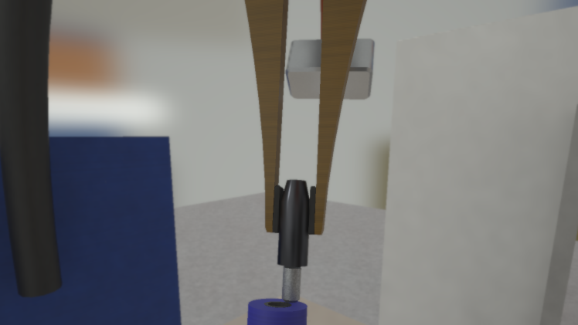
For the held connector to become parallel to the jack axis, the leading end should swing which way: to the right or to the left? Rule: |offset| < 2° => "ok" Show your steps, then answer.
Leading end at x=290, y=301
30 mm back along its center line: x=295, y=202
If it were straight, that would be at x=295, y=202
The difference has a component of 0.3 px to the right
At about 3.23 px/mm, that's 0.3 / 3.23 = 0.1 mm
Its rear end leans asin(0.1 / 30) = 0° that way
So: ok
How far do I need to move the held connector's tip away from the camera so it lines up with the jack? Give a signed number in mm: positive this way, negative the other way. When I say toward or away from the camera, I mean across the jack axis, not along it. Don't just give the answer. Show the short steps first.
Leading end at x=290, y=301, jack at x=277, y=304
Gap along the axis ≈ 0.2 mm
Pushed straight in, it lands at x=290, y=301
Its miss has a component of 3.1 px further from the camera
Scale that way ≈ 0.72 px/mm
Offset = 3.1 / 0.72 = 4.3 mm
So: -4.3
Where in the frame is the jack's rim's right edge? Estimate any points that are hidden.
x=287, y=304
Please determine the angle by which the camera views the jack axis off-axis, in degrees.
78°
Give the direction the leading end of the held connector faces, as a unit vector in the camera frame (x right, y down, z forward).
[-0.05, 1.00, -0.06]
